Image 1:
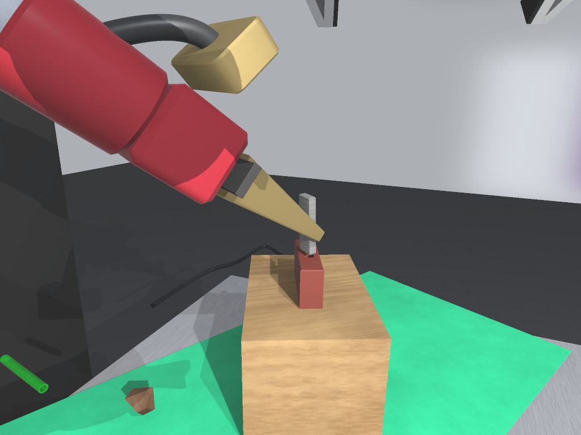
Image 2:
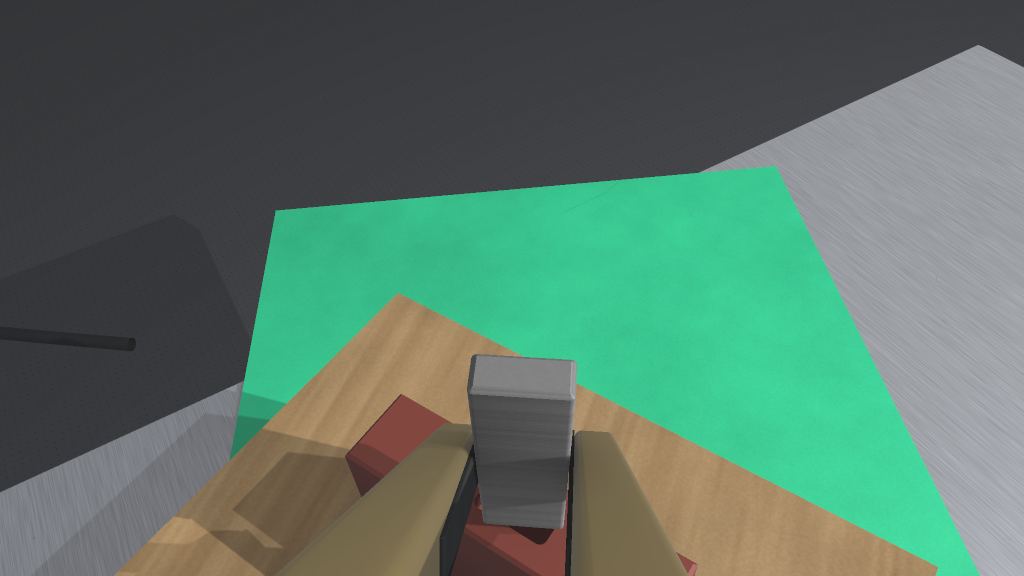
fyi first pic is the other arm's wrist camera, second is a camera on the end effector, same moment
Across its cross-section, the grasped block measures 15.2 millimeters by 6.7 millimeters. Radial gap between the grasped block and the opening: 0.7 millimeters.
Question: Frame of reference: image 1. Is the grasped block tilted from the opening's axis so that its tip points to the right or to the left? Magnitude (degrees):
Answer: 2.1 degrees right

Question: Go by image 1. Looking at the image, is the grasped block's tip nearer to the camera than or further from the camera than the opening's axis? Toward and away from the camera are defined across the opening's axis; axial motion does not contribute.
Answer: nearer

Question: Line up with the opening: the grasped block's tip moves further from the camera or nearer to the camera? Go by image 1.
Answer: further

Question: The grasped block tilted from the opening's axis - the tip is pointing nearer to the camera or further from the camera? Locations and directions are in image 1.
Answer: further

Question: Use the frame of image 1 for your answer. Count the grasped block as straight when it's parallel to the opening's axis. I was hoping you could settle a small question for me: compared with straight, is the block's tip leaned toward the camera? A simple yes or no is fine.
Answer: No

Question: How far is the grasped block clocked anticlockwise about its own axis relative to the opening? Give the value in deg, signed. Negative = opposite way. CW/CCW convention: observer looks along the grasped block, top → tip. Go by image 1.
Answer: 29.0

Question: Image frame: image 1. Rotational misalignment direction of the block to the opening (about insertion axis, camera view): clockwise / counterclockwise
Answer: counterclockwise

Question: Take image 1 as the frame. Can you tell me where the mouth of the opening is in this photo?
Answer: [308, 253]

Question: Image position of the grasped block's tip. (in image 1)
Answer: [307, 251]

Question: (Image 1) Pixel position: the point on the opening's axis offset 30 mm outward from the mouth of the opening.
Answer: [309, 219]

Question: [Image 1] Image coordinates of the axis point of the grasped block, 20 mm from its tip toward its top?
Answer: [307, 229]

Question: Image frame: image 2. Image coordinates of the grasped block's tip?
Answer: [524, 511]

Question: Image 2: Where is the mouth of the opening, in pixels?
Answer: [517, 508]

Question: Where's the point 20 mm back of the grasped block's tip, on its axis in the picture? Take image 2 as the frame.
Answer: [523, 465]

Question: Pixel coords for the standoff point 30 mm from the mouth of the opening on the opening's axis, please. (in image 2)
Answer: [510, 425]

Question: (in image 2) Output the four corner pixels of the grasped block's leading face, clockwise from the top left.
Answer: [490, 496], [560, 501], [559, 526], [487, 521]

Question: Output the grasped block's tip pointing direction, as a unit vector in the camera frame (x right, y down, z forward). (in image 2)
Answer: [0.02, 0.62, 0.79]

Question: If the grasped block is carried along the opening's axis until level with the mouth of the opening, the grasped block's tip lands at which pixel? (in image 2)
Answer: [524, 517]

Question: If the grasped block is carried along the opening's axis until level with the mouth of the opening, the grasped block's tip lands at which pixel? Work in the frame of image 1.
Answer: [307, 254]
